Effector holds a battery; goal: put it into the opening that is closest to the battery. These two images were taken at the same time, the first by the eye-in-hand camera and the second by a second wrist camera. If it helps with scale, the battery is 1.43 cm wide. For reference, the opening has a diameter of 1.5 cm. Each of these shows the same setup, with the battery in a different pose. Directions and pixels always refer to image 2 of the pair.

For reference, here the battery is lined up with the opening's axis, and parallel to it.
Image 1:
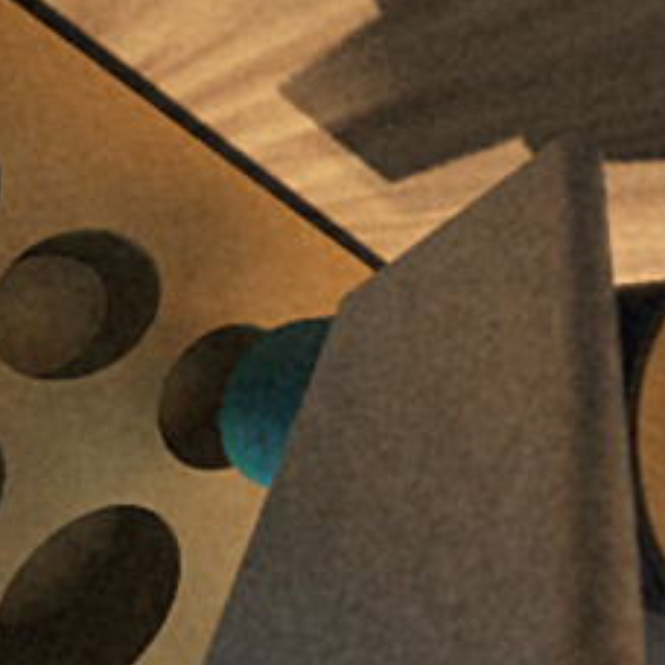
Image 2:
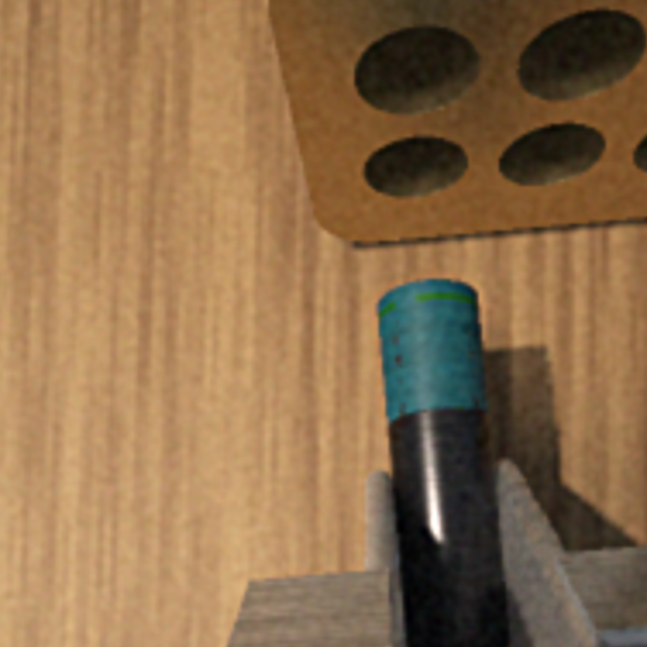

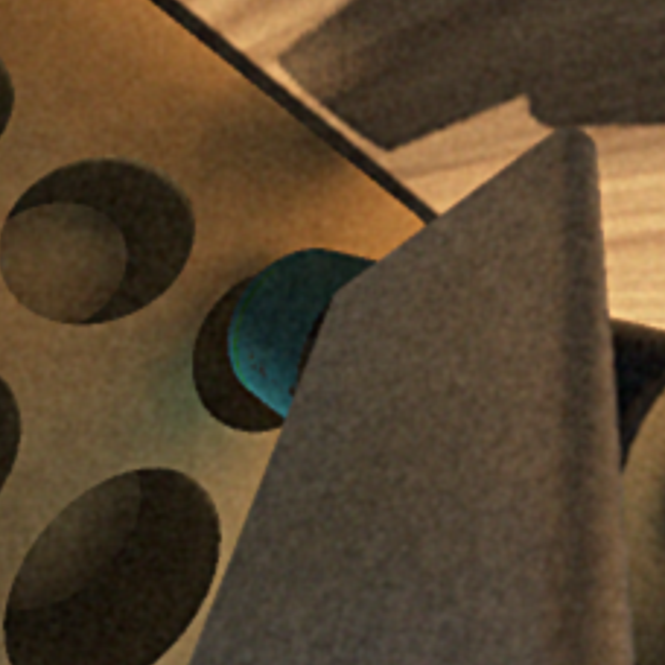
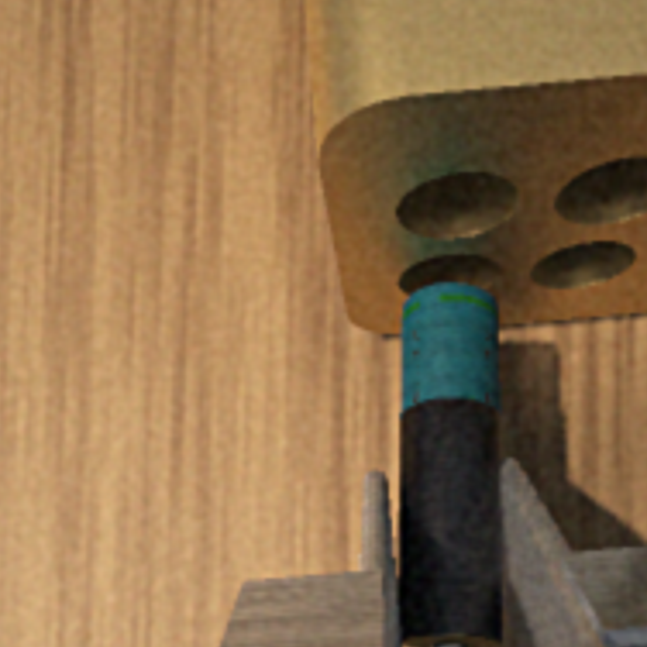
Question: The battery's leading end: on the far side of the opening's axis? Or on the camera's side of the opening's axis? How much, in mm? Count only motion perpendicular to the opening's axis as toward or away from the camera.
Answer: 3 mm to the far side
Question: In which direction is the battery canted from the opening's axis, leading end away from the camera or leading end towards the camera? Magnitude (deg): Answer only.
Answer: 10° away
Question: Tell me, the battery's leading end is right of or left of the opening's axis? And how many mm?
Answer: 0 mm
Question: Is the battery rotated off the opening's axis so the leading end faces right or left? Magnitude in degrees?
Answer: 5° right
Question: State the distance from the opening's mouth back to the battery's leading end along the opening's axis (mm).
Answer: 4
